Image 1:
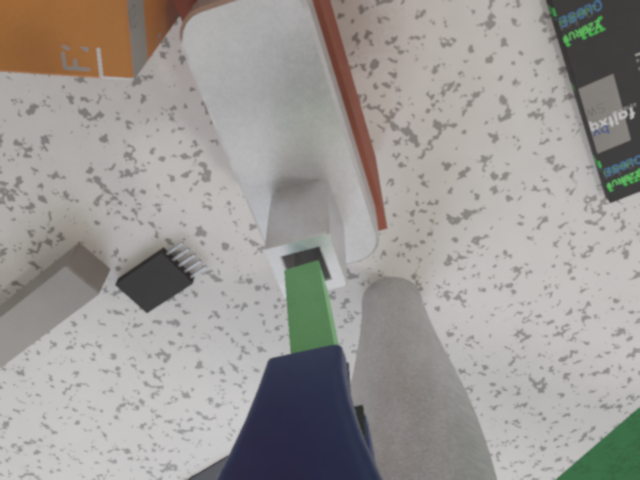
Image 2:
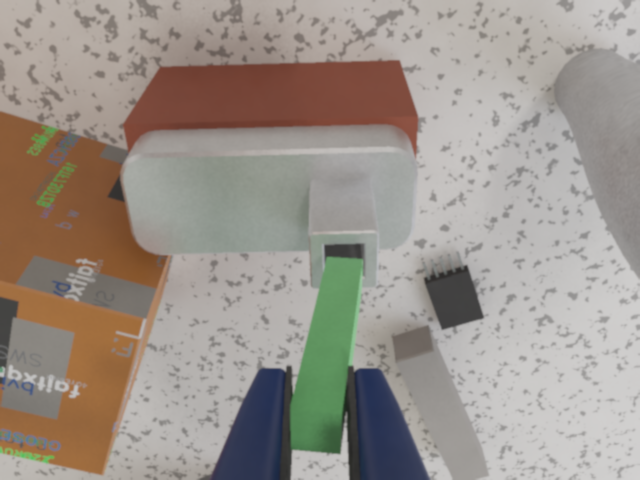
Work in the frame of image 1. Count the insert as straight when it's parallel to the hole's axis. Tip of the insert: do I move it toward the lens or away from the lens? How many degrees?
Toward the lens, 9°

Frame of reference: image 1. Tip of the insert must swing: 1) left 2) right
2
